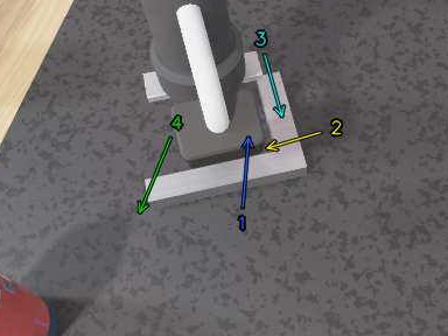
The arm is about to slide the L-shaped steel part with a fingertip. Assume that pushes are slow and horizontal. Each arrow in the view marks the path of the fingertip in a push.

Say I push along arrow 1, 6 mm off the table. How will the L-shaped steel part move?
It slides along with almost no turn.
